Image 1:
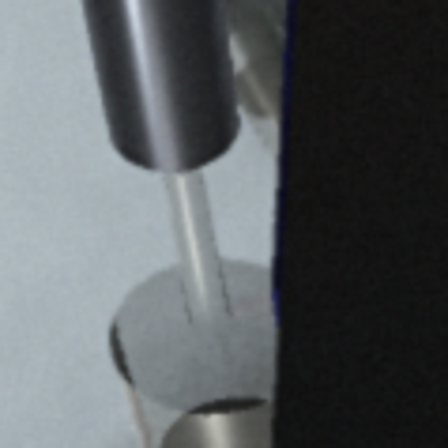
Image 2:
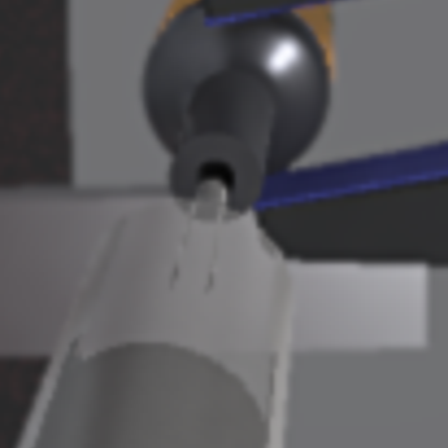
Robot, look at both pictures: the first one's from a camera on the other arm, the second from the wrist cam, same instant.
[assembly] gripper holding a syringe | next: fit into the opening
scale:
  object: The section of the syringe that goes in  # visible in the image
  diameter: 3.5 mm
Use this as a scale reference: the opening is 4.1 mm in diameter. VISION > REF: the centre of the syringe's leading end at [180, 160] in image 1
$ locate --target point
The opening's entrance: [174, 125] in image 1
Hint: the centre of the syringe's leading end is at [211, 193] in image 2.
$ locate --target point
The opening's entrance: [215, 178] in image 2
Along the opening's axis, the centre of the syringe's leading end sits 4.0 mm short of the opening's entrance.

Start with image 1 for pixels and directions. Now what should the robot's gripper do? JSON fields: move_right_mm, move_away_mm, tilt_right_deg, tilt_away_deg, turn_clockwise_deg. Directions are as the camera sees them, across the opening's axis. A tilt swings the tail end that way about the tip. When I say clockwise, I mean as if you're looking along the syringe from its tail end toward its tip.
{"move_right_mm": 0.0, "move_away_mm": 0.0, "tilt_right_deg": 0, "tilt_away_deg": 0, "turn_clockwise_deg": 0}
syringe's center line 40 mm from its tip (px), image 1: [232, 424]
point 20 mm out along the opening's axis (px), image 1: [203, 284]
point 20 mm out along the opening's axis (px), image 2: [196, 260]
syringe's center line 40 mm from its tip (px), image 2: [166, 393]
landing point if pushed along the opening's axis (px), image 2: [215, 178]
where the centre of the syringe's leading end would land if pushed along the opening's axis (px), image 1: [174, 125]
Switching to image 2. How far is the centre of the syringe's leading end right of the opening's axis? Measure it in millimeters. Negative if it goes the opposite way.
0.0
